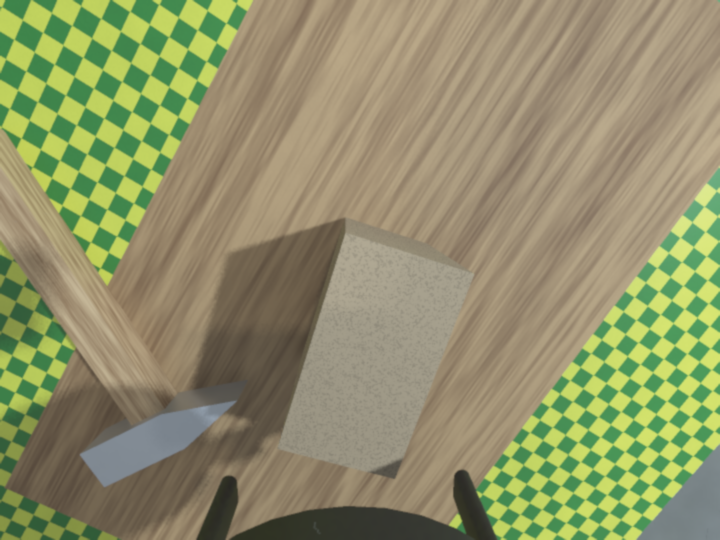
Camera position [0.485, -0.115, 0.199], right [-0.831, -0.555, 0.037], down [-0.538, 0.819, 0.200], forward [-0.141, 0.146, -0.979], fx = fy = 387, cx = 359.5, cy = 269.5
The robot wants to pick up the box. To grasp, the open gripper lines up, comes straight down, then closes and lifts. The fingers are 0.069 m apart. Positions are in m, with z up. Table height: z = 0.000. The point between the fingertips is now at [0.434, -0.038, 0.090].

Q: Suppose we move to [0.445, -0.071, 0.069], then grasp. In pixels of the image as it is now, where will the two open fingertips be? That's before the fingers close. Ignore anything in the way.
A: [274, 360] and [466, 358]

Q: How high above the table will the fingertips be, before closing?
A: 0.069 m

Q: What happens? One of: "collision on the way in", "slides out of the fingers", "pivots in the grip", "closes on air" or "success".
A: success

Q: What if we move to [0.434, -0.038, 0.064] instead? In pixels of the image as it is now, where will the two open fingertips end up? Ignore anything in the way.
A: [257, 437] and [434, 433]

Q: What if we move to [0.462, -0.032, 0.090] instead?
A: [149, 459] and [370, 454]

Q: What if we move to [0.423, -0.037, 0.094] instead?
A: [263, 513] and [480, 507]

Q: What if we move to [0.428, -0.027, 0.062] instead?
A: [254, 461] and [427, 457]
